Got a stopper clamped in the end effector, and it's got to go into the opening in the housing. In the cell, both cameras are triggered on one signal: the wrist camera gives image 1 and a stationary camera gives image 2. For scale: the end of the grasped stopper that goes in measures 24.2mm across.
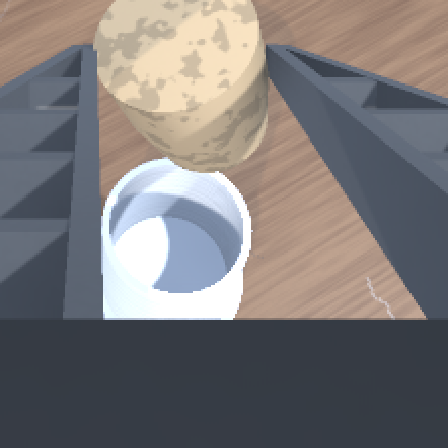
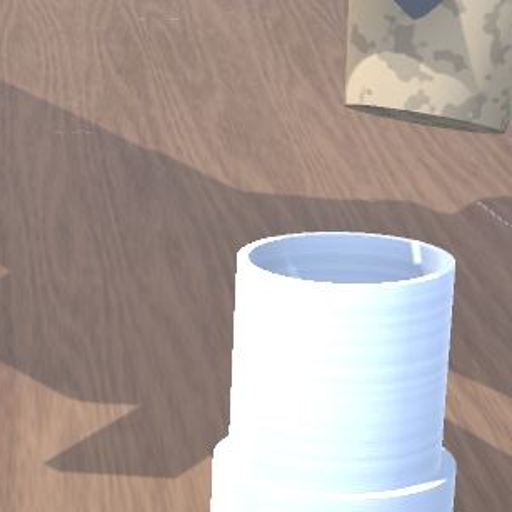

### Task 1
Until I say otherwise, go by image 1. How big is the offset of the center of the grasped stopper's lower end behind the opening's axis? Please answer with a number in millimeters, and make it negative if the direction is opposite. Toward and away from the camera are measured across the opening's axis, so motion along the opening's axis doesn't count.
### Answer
12
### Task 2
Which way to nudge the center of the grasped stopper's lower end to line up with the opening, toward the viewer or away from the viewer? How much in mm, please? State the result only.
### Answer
12 mm toward
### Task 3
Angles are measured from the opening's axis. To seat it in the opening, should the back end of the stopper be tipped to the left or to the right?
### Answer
right
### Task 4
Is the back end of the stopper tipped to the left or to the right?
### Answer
left
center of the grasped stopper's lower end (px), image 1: [210, 121]
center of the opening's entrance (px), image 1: [176, 226]
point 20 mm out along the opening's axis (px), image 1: [185, 181]
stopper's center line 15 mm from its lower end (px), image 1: [191, 76]
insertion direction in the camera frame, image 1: [0.00, 0.56, 0.83]
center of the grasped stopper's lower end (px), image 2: [424, 119]
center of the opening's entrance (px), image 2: [345, 258]
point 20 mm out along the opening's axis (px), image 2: [354, 105]
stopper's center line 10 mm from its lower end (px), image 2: [442, 38]
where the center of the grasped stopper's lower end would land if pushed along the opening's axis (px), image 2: [413, 278]
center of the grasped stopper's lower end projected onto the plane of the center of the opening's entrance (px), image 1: [199, 170]
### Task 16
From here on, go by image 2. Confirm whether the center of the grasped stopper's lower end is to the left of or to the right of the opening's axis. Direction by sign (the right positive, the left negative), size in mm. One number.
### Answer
9
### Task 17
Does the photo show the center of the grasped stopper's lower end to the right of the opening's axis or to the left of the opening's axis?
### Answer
right
